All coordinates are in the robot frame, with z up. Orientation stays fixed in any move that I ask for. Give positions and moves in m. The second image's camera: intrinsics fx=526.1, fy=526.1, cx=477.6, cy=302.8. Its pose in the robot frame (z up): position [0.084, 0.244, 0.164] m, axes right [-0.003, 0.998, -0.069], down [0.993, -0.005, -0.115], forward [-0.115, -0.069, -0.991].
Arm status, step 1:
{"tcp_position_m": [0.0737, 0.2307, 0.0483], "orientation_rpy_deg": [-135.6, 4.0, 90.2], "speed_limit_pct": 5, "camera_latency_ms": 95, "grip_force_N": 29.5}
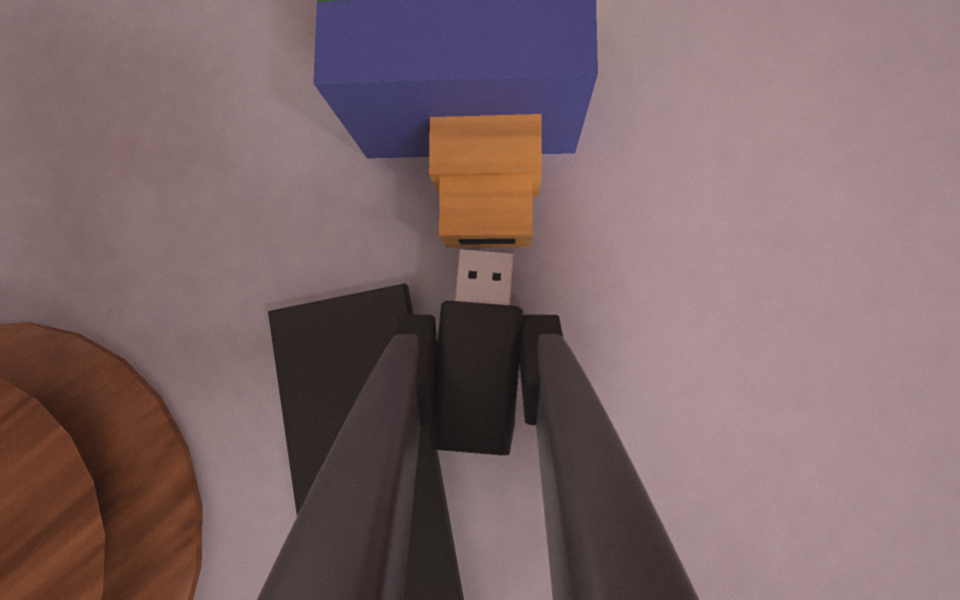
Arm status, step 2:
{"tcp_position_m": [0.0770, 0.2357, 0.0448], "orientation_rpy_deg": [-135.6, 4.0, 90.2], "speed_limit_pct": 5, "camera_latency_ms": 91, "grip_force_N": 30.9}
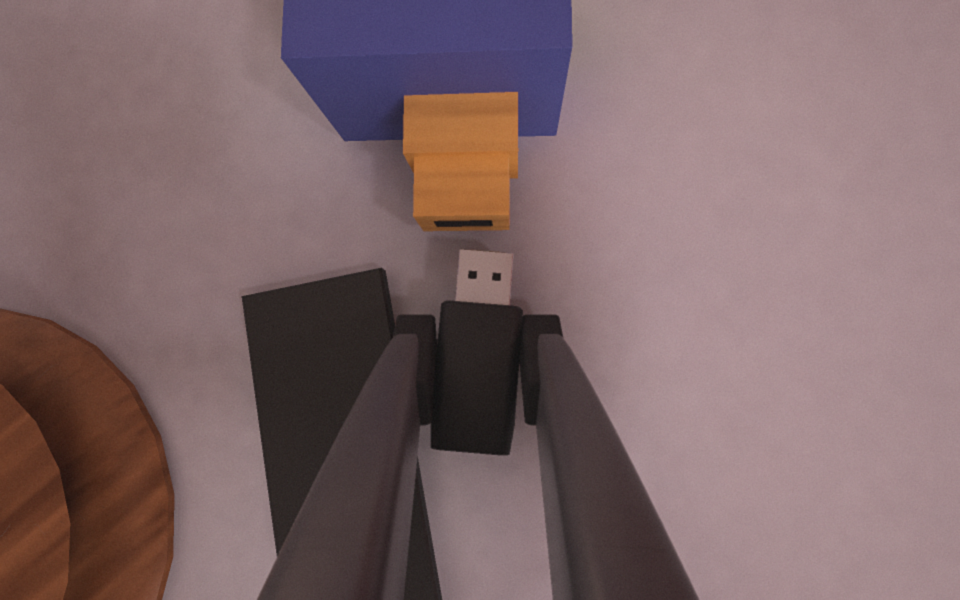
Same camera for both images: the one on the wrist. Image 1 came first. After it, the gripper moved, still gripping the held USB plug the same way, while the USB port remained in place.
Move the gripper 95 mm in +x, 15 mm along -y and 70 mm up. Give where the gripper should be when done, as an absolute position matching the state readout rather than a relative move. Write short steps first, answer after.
Now at [0.0770, 0.2357, 0.0448]
Move by [0.0950, -0.0150, 0.0700]
x: 0.0770 + 0.0950 = 0.1720
y: 0.2357 - 0.0150 = 0.2207
z: 0.0448 + 0.0700 = 0.1148
Answer: [0.1720, 0.2207, 0.1148]
